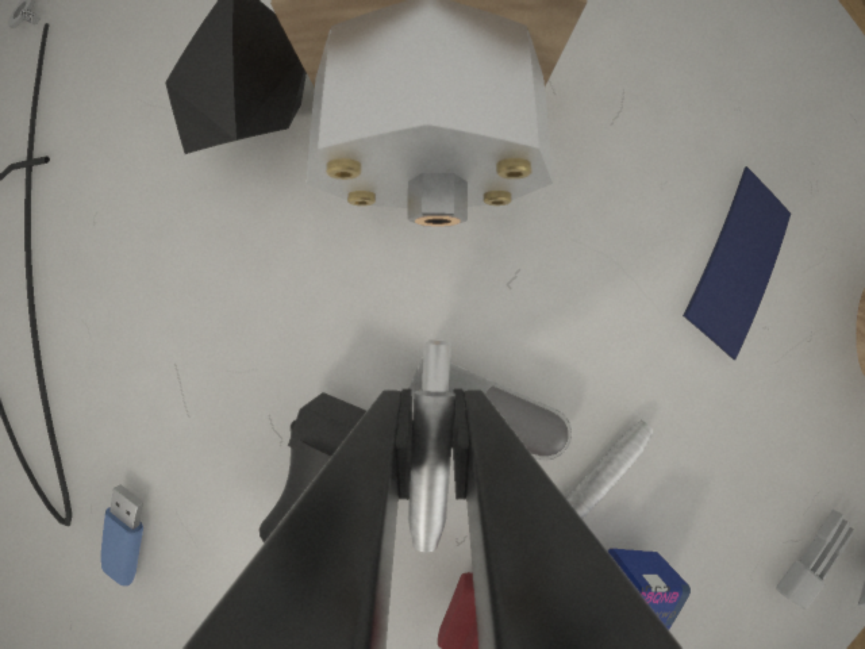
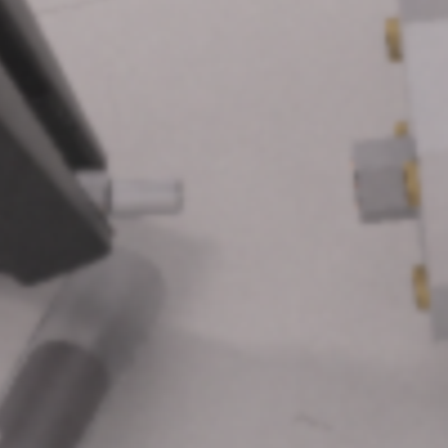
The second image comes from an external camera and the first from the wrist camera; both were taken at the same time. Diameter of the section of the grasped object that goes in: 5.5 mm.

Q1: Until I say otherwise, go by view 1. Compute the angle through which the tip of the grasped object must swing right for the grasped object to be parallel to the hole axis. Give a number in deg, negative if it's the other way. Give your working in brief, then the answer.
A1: Tip at [438, 340]
30 mm back along its center line: [429, 479]
If it were straight, that would be at [437, 478]
The difference has a component of 8.2 px left
At about 4.65 px/mm, that's 8.2 / 4.65 = 1.8 mm
Its back end leans asin(1.8 / 30) = 3° that way, so its tip points right
Answer: -3

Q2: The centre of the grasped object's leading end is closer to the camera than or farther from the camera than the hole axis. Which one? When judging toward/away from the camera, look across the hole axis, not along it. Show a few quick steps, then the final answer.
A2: View 1: tip at [438, 340], hole at [437, 221]
View 2: tip at [183, 195], hole at [355, 183]
Let g be the gap along the axis, d the offset away from view 1's camera, and s the offset to the right in view 1
s ≈ 0.1 mm
In view 1 it looks 24.0 mm out along the axis: 0.97 g + 0.22 d = 24.0
In view 2 it looks -1.0 mm across the axis (down is positive): 0.75 d + 0.66 s = -1.0
Solving: g = 25.1 mm, d = -1.4 mm
Answer: closer
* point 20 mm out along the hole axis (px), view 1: [437, 316]
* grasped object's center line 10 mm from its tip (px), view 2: [113, 198]
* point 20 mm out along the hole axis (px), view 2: [218, 198]
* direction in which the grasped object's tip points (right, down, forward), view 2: [0.99, -0.04, 0.15]
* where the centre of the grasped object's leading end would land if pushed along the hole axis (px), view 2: [354, 176]
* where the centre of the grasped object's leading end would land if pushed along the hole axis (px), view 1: [438, 219]
